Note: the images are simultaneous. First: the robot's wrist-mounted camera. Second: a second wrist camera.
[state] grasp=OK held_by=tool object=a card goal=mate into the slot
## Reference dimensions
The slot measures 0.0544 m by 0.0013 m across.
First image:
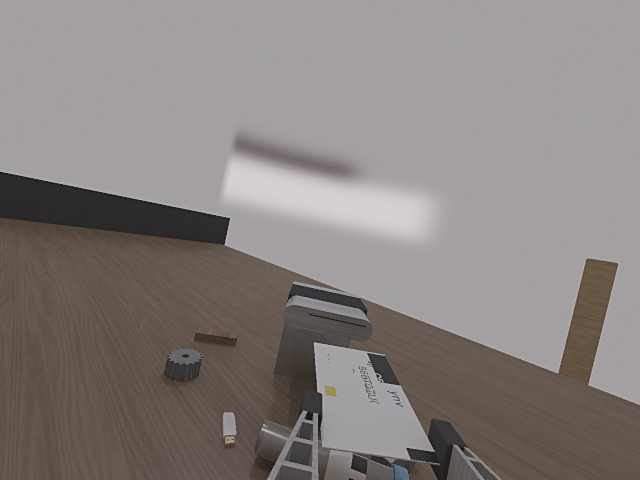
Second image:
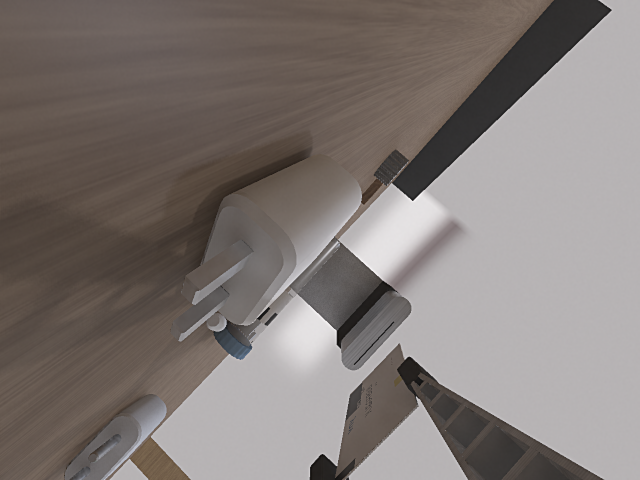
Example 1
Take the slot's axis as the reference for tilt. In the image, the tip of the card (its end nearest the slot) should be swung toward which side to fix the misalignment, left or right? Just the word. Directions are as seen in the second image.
left

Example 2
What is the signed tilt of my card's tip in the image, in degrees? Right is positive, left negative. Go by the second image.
7°

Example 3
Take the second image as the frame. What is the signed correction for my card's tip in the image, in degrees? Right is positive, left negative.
-7°

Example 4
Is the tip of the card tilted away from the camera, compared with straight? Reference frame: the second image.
Yes

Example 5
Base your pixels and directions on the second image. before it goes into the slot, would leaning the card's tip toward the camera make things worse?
no

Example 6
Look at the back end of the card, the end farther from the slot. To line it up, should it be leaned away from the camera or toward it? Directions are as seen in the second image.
Away

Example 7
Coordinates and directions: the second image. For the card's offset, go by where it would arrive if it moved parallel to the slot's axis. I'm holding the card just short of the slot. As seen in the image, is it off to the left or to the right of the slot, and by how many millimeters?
To the left, 6.5 mm

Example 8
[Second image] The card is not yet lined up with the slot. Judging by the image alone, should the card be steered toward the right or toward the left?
Toward the right

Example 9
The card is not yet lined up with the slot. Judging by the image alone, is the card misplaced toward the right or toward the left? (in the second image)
Toward the left
